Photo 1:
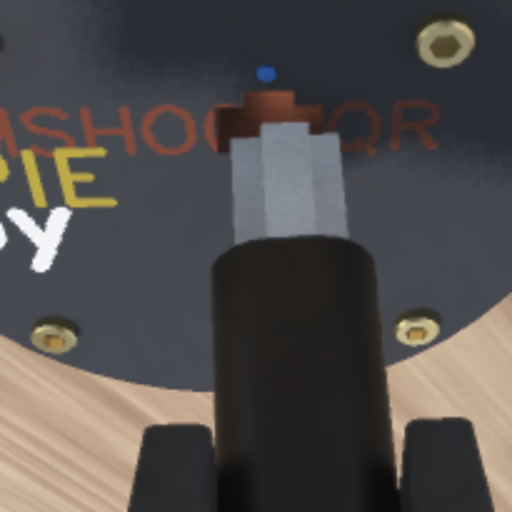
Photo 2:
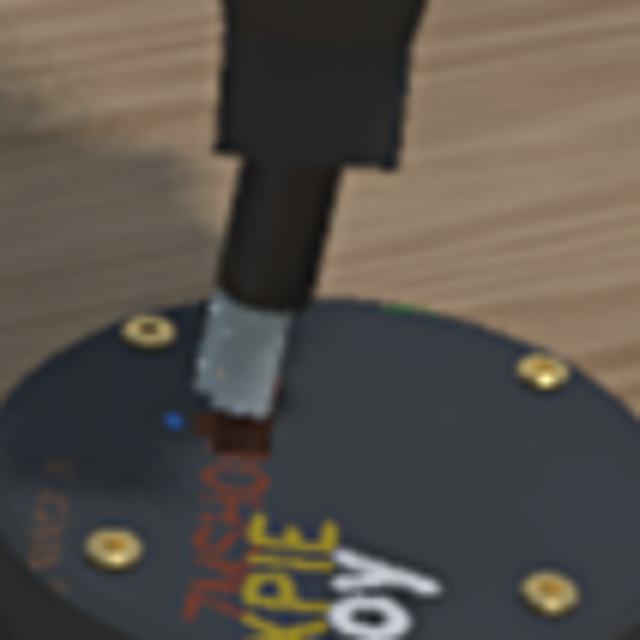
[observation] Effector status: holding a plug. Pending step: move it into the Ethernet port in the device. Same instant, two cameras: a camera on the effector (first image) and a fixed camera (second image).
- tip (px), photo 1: (285, 153)
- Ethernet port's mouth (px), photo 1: (269, 130)
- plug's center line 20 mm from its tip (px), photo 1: (295, 308)
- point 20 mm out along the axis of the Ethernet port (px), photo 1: (269, 266)
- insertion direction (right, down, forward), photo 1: [-0.03, -0.80, 0.60]
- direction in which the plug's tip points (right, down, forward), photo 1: [-0.07, -0.86, 0.50]
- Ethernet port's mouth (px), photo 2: (243, 429)
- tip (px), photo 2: (241, 389)
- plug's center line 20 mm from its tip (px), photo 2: (273, 246)
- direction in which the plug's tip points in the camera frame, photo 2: [-0.18, 0.91, 0.38]
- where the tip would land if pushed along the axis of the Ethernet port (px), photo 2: (238, 421)
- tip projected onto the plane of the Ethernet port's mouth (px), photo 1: (285, 125)
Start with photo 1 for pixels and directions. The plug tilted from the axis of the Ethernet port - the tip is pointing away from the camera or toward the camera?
toward
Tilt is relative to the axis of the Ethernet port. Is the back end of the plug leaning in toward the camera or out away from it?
away
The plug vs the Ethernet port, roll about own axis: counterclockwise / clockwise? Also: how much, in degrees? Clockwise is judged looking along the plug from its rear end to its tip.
0 degrees
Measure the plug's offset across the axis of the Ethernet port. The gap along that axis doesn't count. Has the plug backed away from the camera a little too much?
No
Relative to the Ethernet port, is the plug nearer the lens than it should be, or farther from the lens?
Nearer
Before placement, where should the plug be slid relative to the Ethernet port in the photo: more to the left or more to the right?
It should be slid more to the left.
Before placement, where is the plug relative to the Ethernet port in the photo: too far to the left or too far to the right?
It's too far to the right.
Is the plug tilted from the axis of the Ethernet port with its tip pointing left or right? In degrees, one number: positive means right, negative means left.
-3
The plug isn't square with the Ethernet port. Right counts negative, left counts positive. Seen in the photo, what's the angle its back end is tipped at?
-3°
